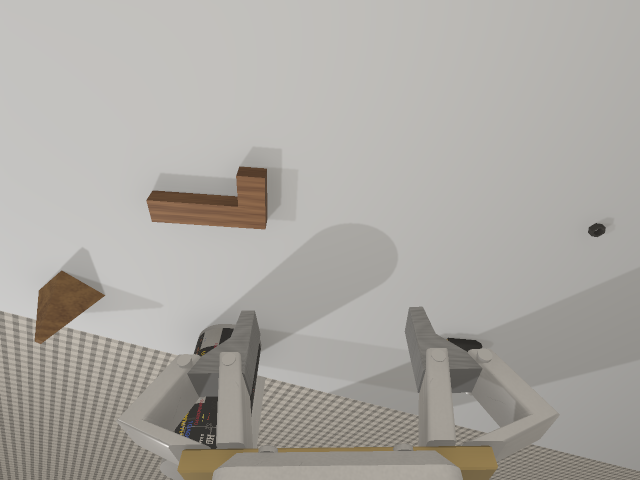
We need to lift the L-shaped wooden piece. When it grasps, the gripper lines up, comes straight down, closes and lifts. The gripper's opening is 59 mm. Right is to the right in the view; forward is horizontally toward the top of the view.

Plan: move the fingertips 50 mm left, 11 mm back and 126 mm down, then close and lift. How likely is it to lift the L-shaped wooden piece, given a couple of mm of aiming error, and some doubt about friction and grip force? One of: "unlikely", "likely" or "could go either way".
could go either way

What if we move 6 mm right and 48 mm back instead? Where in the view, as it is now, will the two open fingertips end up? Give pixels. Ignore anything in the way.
[280, 384] and [403, 382]

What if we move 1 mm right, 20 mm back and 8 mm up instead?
[262, 366] and [405, 364]

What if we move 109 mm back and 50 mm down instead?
[284, 361] and [369, 359]

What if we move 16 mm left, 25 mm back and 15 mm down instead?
[234, 329] and [358, 327]

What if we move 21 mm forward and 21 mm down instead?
[258, 249] and [405, 245]

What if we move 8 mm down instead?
[260, 306] and [403, 303]
